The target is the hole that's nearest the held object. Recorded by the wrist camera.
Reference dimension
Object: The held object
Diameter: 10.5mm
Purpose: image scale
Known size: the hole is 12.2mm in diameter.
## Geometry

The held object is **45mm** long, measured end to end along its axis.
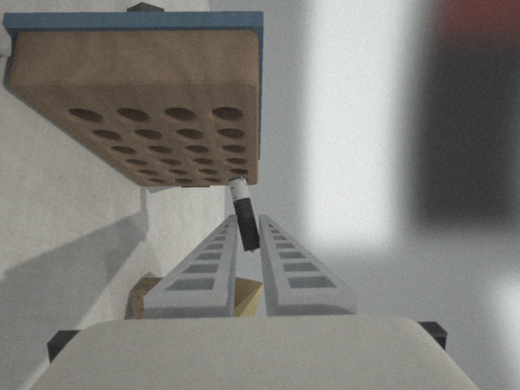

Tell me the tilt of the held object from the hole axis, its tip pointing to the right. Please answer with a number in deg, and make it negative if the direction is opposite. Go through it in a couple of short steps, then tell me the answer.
Tip at [236, 178]
30 mm back along its center line: [247, 226]
If it were straight, that would be at [236, 227]
The difference has a component of 11.4 px to the right
At about 1.71 px/mm, that's 11.4 / 1.71 = 6.7 mm
Its rear end leans asin(6.7 / 30) = 13° that way, so its tip points to the left
So: -13
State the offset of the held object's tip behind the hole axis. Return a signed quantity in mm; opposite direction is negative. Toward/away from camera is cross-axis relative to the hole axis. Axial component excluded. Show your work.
Tip at [236, 178], hole at [237, 172]
Gap along the axis ≈ 3.1 mm
Pushed straight in, it lands at [236, 173]
Its miss has a component of 0.9 px away from the viewer
Scale that way ≈ 0.5 px/mm
Offset = 0.9 / 0.5 = 1.8 mm
So: 1.8
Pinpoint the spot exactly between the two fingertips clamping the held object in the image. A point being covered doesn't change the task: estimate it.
[248, 226]
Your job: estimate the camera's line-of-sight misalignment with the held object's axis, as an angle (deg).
77
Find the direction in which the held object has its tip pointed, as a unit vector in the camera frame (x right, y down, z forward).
[-0.23, -0.96, 0.16]
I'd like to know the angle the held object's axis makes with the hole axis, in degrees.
13
